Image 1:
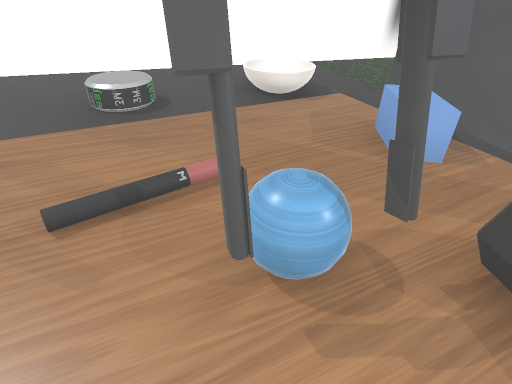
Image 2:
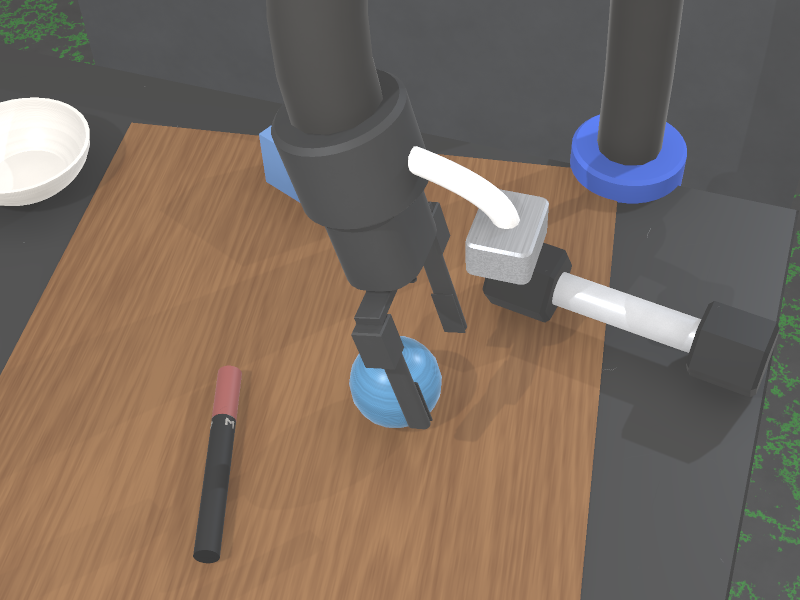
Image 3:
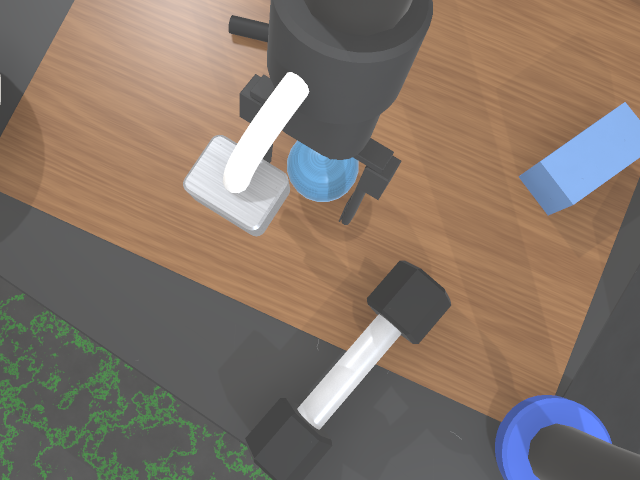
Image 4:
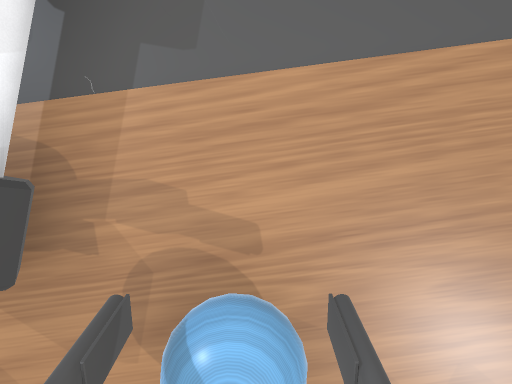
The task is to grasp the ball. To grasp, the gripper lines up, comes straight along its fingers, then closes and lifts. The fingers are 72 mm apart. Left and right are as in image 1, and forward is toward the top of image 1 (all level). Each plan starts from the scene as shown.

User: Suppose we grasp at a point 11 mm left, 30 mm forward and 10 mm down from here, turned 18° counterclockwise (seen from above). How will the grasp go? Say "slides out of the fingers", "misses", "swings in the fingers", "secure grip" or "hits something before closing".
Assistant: secure grip

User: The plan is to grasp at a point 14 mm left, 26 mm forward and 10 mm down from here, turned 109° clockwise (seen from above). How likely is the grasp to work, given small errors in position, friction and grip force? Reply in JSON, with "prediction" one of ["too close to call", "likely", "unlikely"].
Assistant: {"prediction": "likely"}

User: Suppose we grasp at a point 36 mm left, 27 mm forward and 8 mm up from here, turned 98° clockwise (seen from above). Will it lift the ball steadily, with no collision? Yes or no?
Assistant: No

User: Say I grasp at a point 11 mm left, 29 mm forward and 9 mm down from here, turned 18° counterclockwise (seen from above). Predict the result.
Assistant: It's held firmly, and lifts cleanly.

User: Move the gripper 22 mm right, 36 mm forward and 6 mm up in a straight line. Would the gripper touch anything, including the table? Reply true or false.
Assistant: true
